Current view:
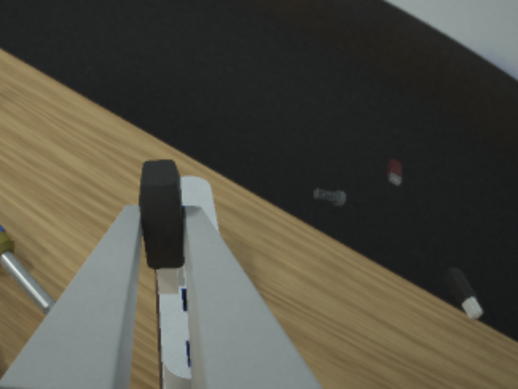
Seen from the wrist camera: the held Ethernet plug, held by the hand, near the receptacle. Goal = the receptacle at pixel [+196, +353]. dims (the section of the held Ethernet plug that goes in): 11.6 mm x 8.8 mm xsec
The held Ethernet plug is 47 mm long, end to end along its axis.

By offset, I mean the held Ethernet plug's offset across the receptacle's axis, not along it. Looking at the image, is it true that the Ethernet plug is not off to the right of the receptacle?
Yes

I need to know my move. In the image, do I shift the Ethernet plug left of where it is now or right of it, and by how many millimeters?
Right of it, 11 mm

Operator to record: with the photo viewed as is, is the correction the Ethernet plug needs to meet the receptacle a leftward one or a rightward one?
Rightward

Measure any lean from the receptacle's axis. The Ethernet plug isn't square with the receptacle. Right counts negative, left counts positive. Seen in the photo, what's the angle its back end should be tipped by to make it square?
-3°

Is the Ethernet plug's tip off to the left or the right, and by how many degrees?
The right, 3°

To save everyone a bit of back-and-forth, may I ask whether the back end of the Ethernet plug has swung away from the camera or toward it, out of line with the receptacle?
Away

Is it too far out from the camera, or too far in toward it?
Too far out from the camera, 7 mm.

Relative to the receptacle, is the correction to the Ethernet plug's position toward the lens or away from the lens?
Toward the lens

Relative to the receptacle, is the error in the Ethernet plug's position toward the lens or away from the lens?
Away from the lens
